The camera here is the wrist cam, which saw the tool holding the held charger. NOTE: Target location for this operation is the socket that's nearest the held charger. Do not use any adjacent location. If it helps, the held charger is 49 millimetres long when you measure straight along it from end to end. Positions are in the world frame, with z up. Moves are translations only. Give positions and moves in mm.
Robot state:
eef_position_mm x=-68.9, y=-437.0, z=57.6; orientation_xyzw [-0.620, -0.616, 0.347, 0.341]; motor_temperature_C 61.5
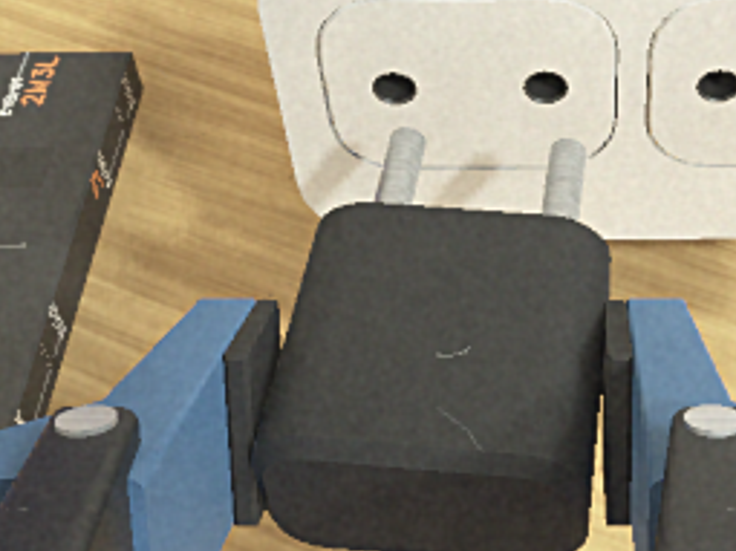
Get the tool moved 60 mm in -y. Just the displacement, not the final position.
x=0.0, y=-60.0, z=0.0
